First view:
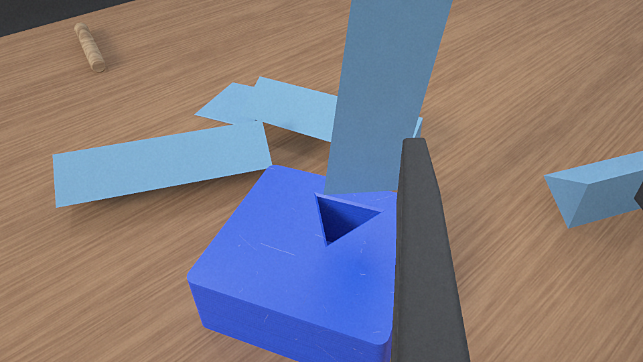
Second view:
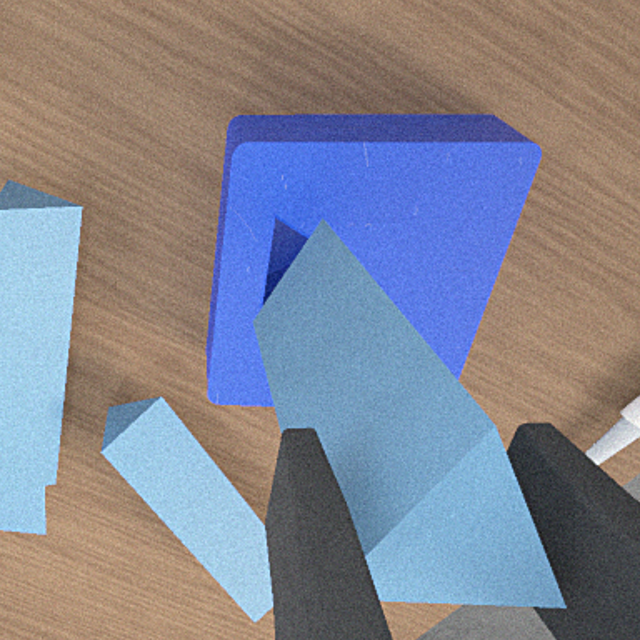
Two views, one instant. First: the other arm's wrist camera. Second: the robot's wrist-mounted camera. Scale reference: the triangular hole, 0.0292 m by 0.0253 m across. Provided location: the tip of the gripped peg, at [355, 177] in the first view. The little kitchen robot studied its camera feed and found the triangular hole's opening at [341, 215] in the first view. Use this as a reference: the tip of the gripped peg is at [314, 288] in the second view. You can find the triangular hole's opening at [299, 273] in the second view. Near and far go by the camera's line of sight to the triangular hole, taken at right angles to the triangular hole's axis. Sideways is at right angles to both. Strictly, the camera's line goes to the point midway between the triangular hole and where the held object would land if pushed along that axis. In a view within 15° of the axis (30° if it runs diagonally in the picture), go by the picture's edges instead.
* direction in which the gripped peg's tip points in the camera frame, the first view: [-0.10, 0.73, 0.68]
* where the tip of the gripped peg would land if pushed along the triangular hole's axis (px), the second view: [303, 253]
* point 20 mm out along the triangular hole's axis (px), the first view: [341, 178]
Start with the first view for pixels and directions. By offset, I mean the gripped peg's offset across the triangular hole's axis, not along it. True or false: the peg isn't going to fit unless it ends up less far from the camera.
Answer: False
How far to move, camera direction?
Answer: 1.8 mm away from the camera.
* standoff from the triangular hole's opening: 22.0 mm
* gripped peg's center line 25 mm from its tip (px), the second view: [332, 322]
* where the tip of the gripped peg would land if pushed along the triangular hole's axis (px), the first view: [354, 218]
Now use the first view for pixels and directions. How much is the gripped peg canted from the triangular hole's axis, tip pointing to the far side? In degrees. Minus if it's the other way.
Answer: 2
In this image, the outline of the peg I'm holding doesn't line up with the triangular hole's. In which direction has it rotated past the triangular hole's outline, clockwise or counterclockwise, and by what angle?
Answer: Clockwise, 28°.
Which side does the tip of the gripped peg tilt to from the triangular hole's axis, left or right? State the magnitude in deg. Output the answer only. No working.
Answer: 7° left
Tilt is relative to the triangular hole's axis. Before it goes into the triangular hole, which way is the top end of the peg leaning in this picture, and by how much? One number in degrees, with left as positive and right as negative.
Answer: -7°
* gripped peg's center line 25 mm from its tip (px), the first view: [366, 124]
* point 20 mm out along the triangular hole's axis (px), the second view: [308, 305]
